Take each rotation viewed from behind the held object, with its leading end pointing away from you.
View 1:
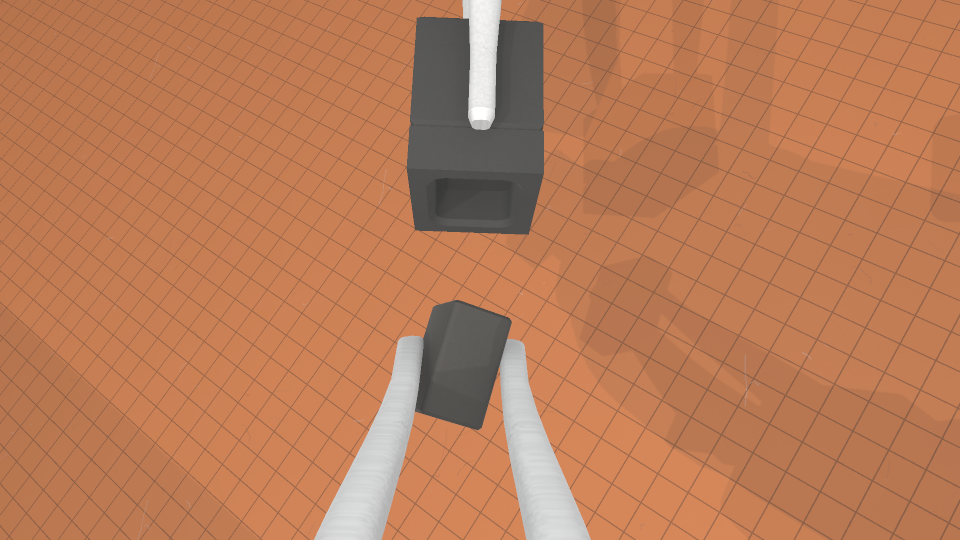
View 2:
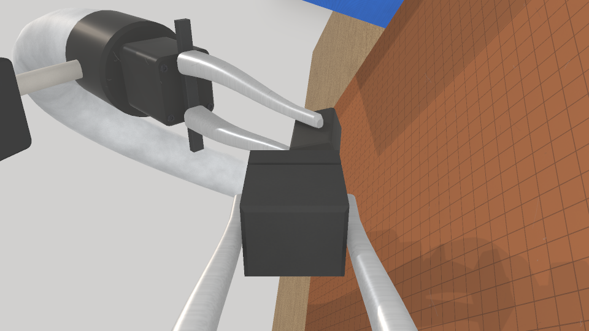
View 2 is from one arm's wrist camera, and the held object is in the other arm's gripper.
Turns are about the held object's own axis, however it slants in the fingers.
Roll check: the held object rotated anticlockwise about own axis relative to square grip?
No
